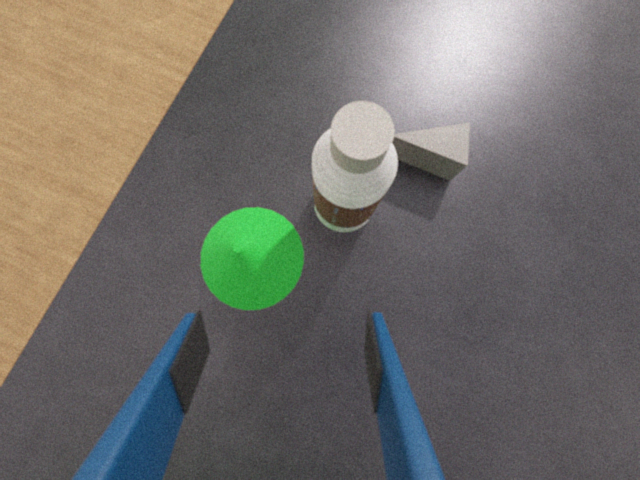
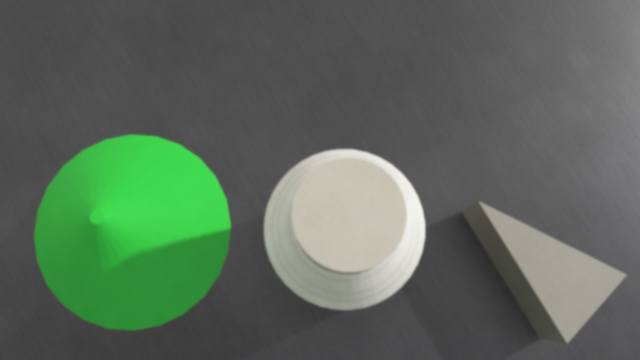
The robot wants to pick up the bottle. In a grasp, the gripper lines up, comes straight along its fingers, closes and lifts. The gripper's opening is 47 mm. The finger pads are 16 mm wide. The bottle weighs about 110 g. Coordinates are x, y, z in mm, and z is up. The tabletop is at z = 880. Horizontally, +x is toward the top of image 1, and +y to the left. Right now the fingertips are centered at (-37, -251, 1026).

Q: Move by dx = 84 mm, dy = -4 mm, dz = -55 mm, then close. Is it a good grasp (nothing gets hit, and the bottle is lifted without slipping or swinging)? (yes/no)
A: no

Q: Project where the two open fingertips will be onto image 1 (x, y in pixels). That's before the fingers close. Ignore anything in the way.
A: (262, 148) and (355, 148)

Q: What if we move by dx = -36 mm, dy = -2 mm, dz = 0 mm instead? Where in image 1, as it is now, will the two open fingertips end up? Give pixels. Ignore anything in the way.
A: (204, 466) and (375, 466)

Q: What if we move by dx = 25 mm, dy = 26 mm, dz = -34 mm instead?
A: (175, 258) and (289, 258)

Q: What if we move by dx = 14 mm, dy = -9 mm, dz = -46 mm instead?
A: (263, 287) and (370, 287)

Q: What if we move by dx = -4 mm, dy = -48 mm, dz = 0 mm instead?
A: (370, 344) and (531, 344)

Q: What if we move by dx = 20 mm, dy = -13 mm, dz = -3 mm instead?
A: (254, 265) and (404, 264)

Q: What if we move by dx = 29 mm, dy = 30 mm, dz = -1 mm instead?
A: (115, 235) and (265, 235)

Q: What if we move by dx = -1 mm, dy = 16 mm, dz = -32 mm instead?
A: (194, 325) and (314, 325)

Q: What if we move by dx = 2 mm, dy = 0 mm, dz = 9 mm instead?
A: (194, 324) and (370, 324)
